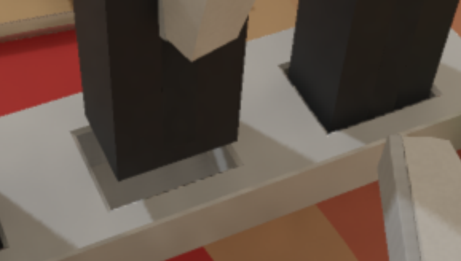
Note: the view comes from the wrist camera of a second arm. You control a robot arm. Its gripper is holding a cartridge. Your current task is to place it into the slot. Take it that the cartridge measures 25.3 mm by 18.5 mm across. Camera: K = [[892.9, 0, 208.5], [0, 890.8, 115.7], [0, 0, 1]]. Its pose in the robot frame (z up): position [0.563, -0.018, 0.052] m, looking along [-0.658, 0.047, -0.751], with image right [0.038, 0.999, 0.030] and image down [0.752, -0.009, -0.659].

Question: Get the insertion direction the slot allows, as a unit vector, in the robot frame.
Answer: [0.00, 0.00, -1.00]
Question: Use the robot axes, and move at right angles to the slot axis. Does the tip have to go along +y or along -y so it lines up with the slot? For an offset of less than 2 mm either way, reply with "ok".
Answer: ok
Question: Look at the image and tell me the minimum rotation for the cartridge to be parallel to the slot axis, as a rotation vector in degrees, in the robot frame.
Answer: [0, 0, 0]
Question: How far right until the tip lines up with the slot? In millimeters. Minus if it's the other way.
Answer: -1.0
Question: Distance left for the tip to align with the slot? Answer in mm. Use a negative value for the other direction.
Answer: 1.0
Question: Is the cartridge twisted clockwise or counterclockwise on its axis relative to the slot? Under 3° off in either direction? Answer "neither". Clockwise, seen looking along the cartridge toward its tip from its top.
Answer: neither
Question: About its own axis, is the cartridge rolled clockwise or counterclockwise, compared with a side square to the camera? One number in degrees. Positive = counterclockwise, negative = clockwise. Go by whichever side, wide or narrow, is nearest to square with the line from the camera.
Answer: 22.4
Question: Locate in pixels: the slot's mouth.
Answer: (155, 147)
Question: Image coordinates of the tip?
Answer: (160, 129)
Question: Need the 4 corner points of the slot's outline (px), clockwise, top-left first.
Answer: (75, 133), (195, 94), (237, 163), (110, 207)
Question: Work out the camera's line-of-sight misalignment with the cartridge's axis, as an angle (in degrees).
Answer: 40.4
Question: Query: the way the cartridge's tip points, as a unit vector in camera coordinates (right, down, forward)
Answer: [-0.03, 0.66, 0.75]
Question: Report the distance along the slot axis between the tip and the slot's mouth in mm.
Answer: 5.4 mm
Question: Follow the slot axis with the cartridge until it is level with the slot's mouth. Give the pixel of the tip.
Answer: (160, 146)
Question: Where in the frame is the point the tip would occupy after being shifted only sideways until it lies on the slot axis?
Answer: (155, 130)
